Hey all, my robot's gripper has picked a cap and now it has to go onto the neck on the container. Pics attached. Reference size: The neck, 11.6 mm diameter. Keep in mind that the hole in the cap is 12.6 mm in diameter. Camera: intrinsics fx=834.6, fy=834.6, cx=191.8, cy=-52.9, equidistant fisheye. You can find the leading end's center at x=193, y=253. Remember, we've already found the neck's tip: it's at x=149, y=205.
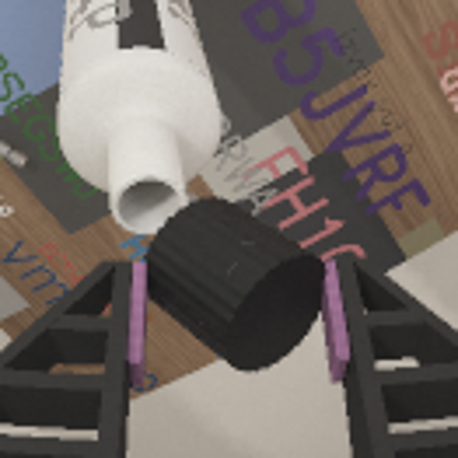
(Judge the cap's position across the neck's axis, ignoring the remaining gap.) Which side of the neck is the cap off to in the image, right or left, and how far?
Right, 5.2 mm

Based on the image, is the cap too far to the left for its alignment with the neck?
No

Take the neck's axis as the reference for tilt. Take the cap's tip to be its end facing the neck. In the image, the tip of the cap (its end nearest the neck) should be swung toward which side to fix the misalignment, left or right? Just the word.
right

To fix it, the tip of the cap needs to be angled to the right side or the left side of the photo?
It needs to be angled to the right side.
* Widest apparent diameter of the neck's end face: 77 px
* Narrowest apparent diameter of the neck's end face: 61 px
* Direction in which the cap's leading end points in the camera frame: [-0.62, -0.21, 0.75]
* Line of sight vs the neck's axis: 36 deg
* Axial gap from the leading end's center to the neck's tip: 12.1 mm
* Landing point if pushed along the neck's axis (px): x=184, y=202
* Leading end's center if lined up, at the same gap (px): x=155, y=256
